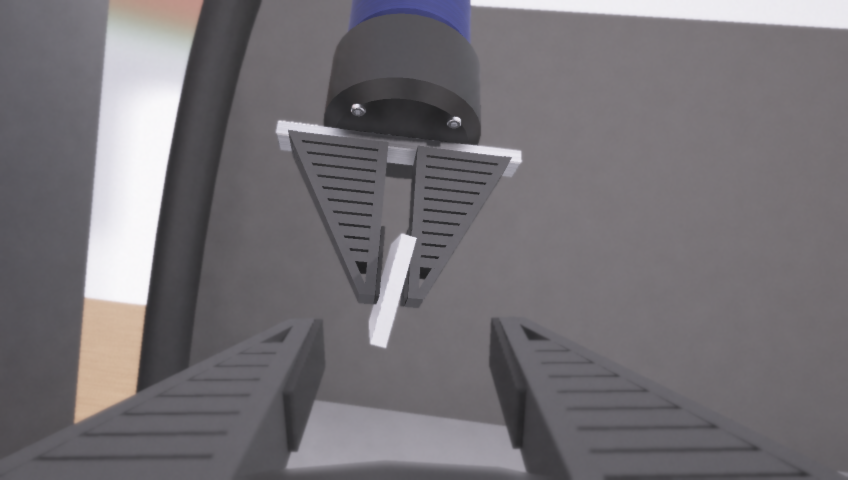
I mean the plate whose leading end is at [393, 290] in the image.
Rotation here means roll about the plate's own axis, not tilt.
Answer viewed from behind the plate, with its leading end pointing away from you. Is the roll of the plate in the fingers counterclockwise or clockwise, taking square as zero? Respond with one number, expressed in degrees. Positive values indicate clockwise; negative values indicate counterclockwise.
-11

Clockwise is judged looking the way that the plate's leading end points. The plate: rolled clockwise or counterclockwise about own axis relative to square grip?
Counterclockwise

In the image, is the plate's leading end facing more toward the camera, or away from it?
Toward
